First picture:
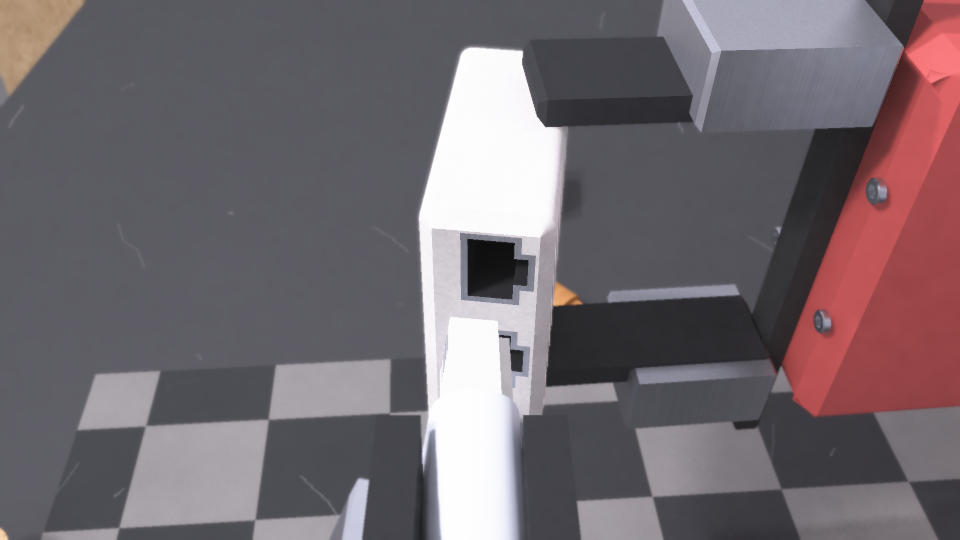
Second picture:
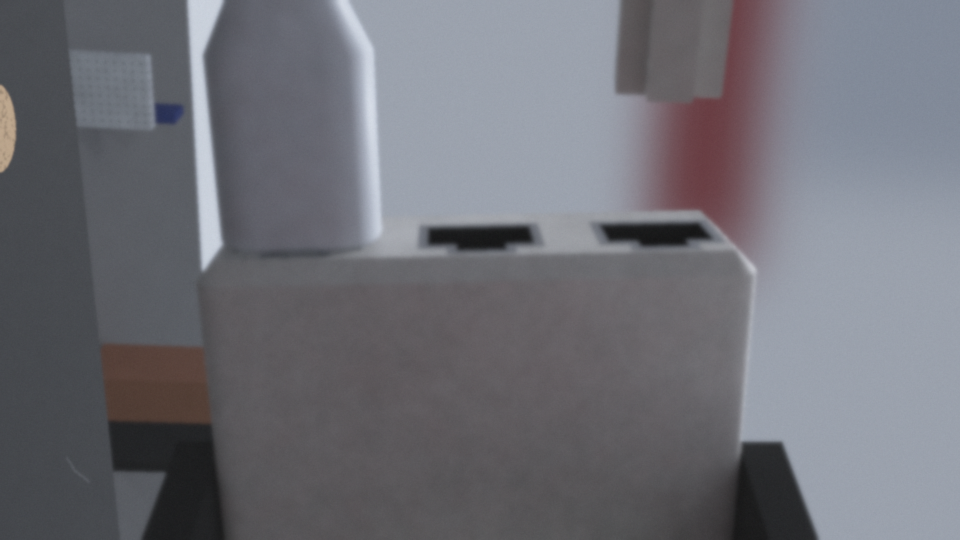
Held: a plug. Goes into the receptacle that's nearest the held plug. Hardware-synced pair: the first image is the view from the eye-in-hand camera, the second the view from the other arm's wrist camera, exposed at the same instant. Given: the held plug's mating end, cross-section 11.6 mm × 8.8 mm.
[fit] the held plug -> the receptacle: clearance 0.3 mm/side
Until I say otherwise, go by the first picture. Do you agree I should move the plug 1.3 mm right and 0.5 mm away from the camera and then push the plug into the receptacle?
Not yet. Tilt the plug's back end 8 degrees left, pivoting on its tip. Twist it 8 degrees counterclockwise, as seen from its back end. Then make that move, and push it straight in.
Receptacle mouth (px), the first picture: (490, 269)
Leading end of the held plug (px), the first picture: (468, 345)
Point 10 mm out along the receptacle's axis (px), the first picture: (482, 316)
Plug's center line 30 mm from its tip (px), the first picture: (472, 532)
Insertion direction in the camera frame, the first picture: [0.12, -0.68, 0.72]
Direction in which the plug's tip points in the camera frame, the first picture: [-0.02, -0.69, 0.73]
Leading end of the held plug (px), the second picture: (665, 88)
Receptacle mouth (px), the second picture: (655, 232)
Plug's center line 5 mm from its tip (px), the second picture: (670, 44)
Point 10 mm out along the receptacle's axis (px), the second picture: (659, 148)
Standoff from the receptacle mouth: 16.6 mm
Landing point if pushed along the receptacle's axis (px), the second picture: (658, 228)
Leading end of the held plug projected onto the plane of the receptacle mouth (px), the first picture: (482, 266)
